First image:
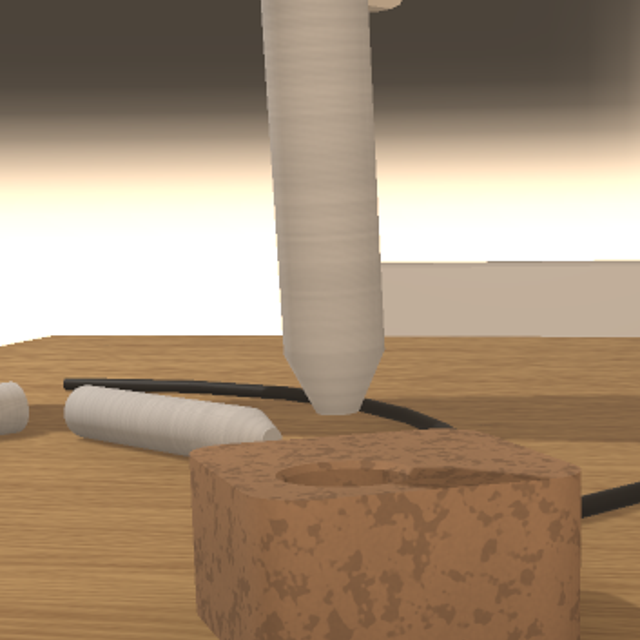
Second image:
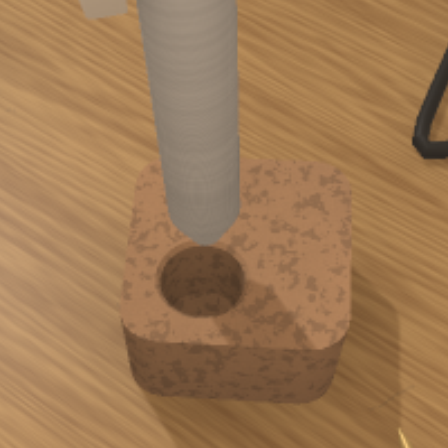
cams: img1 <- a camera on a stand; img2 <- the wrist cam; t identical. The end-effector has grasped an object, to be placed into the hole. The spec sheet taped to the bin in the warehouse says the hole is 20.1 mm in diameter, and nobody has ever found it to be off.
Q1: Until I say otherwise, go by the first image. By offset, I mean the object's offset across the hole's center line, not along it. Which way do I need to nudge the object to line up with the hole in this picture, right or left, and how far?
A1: Right, 1.3 mm
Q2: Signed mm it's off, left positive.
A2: 1.3 mm
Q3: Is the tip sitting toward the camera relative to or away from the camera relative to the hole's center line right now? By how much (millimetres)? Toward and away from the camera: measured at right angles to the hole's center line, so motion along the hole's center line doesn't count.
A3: away, 5.7 mm
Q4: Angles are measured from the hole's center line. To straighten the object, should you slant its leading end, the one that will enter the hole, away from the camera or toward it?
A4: toward
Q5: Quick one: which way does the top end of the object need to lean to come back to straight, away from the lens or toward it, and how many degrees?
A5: Away from the lens, 3.0°
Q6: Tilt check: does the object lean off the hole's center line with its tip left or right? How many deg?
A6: right, 1.7°
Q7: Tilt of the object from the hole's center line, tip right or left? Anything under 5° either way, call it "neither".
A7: neither
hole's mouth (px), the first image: [347, 473]
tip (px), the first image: [337, 411]
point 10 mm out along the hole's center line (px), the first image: [345, 408]
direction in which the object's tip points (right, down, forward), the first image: [0.05, 0.97, 0.25]
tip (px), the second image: [206, 233]
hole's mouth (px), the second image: [202, 277]
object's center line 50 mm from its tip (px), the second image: [190, 50]
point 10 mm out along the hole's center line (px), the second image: [202, 251]
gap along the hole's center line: 8.8 mm
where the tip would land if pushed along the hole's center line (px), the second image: [206, 257]
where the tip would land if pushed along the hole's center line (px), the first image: [339, 466]
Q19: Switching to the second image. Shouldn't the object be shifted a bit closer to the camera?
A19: Yes
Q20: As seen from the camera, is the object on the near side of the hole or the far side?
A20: far
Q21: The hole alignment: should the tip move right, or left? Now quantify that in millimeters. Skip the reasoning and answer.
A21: left, 1.0 mm
